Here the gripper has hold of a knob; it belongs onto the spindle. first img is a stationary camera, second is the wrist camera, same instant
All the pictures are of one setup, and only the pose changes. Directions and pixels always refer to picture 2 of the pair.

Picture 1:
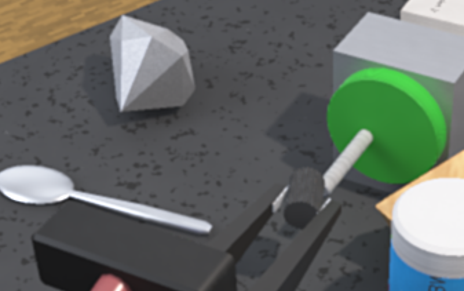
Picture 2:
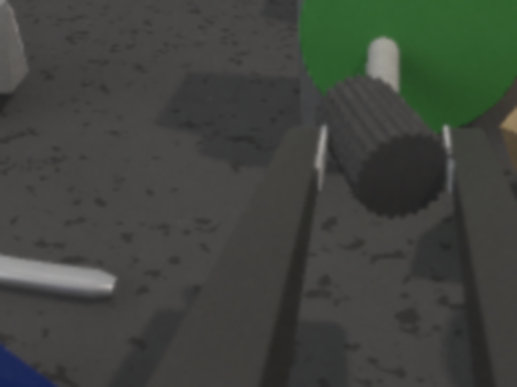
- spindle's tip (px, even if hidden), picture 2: (379, 137)
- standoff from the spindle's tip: 6.9 mm

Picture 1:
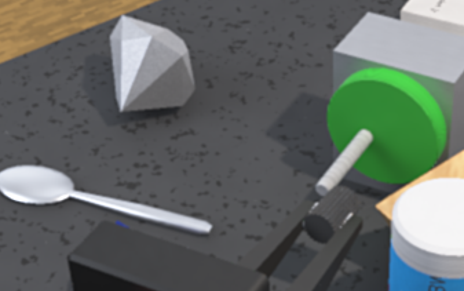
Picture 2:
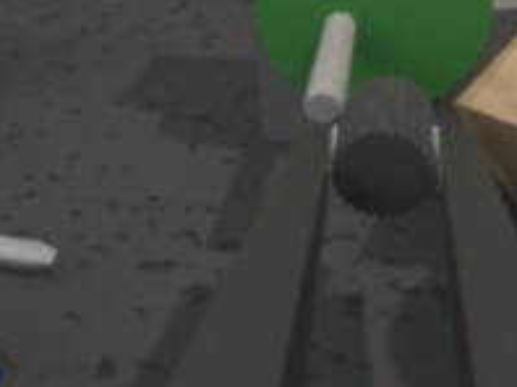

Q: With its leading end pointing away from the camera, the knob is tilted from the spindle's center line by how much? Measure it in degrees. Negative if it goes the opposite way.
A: 1
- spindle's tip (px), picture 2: (323, 108)
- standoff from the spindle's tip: 2.1 mm
